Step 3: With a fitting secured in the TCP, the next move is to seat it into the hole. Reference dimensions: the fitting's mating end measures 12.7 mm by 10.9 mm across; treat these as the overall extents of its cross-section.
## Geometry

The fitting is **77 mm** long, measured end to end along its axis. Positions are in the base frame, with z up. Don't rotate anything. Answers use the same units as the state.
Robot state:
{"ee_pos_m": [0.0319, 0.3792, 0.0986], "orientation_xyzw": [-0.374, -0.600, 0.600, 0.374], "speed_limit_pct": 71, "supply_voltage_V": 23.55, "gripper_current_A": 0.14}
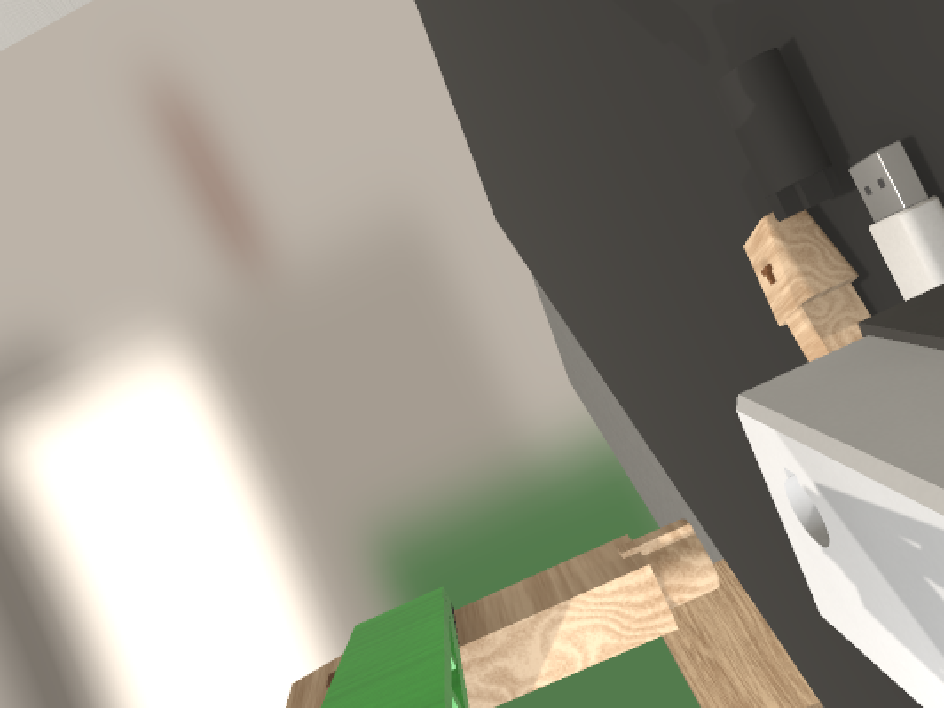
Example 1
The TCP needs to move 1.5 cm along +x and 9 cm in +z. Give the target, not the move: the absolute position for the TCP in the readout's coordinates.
[0.0469, 0.3792, 0.1886]
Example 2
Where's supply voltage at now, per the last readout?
23.55 V
